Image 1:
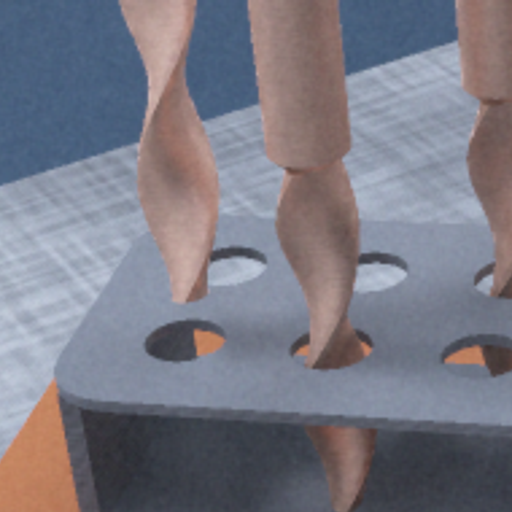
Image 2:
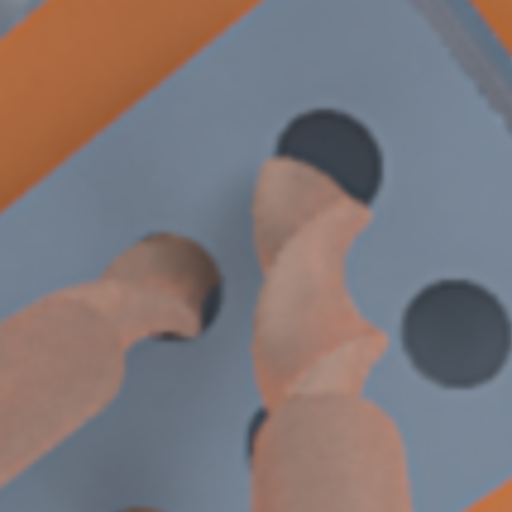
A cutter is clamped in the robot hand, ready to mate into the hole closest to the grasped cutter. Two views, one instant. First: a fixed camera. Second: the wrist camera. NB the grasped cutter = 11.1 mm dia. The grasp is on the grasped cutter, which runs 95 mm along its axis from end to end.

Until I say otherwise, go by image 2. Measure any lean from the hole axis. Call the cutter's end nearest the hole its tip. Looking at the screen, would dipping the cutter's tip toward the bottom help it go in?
Yes
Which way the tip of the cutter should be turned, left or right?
It should be turned to the right.
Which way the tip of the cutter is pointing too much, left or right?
It points too much to the left.
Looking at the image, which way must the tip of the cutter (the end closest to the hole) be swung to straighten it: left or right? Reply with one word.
right
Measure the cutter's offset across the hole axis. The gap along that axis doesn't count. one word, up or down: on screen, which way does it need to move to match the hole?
up
